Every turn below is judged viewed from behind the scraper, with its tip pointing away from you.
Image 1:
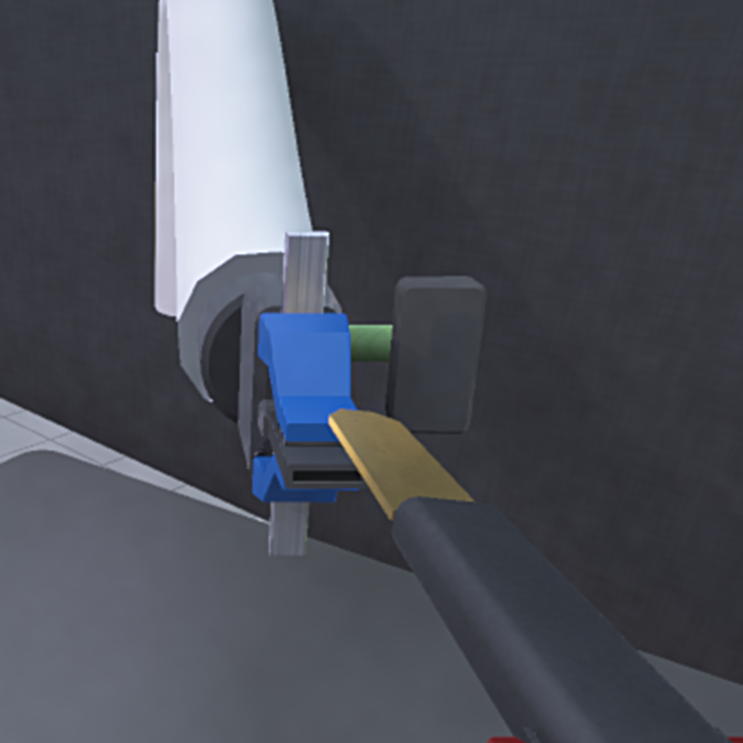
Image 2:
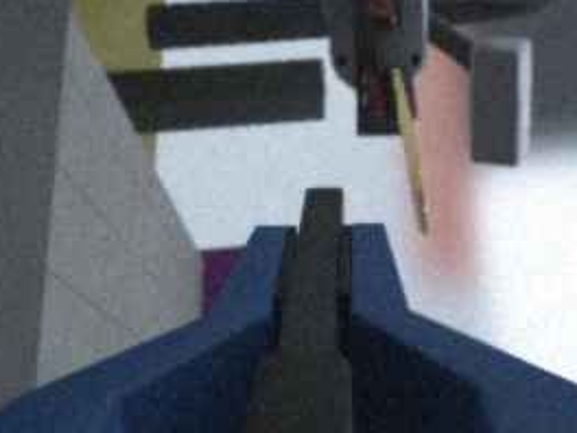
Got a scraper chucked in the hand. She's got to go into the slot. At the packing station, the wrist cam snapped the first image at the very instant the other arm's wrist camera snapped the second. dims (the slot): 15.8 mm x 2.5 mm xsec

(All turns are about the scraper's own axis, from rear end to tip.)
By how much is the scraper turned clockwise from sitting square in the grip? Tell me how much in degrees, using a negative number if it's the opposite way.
6
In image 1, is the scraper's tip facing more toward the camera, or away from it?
away
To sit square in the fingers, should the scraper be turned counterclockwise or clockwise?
counterclockwise
